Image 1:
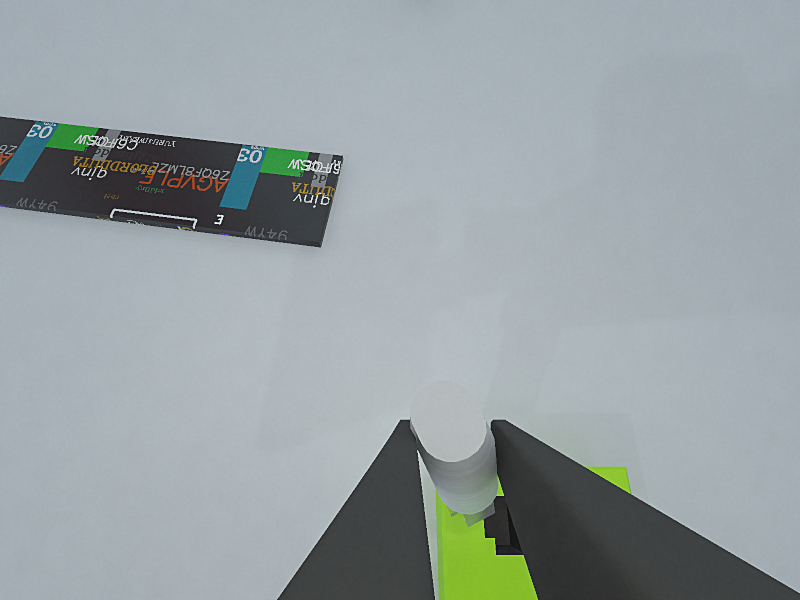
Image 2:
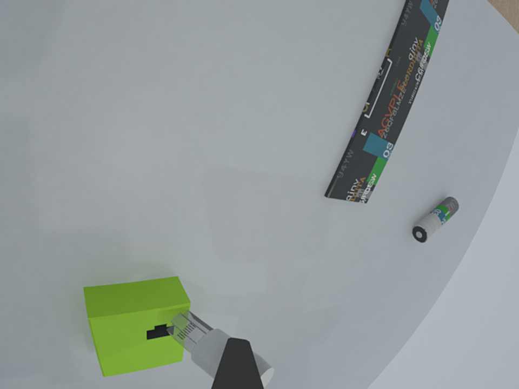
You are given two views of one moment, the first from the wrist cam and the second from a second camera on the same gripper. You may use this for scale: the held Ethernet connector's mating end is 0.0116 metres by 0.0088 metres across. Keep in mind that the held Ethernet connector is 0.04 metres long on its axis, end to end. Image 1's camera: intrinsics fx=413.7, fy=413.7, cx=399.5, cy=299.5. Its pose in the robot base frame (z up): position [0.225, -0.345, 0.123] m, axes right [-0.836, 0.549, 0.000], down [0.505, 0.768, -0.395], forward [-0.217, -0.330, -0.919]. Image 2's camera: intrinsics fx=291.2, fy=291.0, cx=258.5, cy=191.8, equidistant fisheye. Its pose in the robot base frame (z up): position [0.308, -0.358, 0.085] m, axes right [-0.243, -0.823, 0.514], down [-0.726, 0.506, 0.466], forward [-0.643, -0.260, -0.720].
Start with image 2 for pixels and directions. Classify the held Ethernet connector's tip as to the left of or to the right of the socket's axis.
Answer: right

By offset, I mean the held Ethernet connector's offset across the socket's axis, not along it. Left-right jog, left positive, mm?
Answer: 8.7 mm

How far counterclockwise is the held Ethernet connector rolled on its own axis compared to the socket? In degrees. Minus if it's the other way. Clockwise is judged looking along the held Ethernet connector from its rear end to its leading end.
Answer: 24

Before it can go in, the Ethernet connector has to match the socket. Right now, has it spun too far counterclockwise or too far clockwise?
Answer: counterclockwise

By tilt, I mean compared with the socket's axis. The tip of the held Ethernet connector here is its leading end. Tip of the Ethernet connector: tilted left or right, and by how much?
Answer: Left by 20°

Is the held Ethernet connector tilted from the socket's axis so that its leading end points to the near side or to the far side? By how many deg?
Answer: 7 degrees to the far side

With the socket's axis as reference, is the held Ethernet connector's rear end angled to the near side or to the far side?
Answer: near side

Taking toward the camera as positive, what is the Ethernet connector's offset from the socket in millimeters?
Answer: 7.1 mm

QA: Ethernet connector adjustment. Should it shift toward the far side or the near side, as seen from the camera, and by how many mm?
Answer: Far side, 7.1 mm
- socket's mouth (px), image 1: (508, 524)
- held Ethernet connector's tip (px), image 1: (468, 494)
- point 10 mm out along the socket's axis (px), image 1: (520, 529)
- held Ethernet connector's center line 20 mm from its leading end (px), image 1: (459, 463)
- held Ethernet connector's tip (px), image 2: (179, 323)
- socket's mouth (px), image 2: (160, 332)
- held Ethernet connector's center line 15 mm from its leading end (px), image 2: (206, 345)
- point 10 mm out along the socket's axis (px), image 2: (168, 352)
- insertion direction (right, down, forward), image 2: [-0.51, -0.47, 0.72]
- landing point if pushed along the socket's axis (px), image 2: (176, 316)
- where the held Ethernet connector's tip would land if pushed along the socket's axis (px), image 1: (465, 493)
